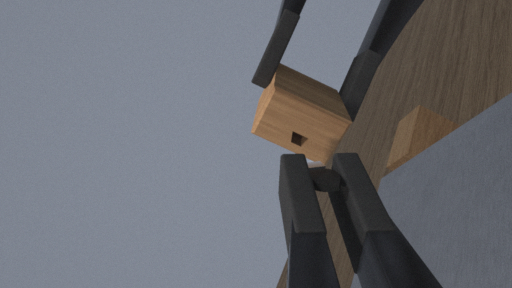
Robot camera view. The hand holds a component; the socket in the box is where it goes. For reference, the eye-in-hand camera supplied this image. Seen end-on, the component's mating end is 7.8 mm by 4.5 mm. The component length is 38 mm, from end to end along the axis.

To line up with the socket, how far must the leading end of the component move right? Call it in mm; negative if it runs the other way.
-4.1
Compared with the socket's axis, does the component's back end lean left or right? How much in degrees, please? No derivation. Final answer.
right, 8 degrees
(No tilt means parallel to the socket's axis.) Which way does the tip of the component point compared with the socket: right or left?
Left
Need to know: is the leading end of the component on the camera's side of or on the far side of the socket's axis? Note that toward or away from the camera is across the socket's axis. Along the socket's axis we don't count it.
far side
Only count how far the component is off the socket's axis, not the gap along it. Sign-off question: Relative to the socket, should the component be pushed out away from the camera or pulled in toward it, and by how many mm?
In toward the camera, 5.0 mm
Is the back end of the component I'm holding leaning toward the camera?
Yes.
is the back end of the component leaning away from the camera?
no
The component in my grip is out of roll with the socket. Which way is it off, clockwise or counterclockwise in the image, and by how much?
Counterclockwise, by 32°.
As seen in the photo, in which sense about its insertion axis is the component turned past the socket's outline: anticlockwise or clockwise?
anticlockwise
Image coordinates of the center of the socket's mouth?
(298, 139)
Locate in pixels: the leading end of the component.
(310, 166)
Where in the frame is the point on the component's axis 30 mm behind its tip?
(326, 182)
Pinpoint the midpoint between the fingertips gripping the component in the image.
(316, 174)
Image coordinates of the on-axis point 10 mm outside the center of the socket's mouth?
(299, 148)
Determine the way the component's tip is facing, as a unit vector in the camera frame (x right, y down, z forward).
[0.00, -0.13, 0.99]
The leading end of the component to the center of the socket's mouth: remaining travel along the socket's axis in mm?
18.9 mm
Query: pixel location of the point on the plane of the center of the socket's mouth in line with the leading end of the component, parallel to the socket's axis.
(308, 148)
